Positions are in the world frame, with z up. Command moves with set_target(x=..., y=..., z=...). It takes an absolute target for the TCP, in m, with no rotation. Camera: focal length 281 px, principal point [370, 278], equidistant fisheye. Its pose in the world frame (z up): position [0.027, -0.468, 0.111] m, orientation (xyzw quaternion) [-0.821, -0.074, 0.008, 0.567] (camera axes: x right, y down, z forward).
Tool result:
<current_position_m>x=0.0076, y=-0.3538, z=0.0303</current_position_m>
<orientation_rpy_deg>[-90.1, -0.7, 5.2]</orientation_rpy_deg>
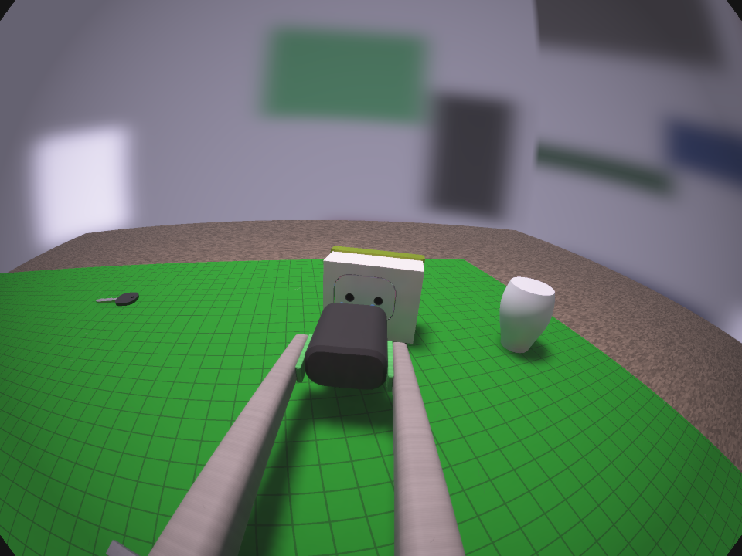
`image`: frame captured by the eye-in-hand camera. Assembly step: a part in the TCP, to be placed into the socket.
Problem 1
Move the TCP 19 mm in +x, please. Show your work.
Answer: Now at x=0.0076, y=-0.3538, z=0.0303
Move by x=0.0190, y=0.0000, z=0.0000
x: 0.0076 + 0.0190 = 0.0266
y: -0.3538 + 0.0000 = -0.3538
z: 0.0303 + 0.0000 = 0.0303
Answer: set_target(x=0.0266, y=-0.3538, z=0.0303)
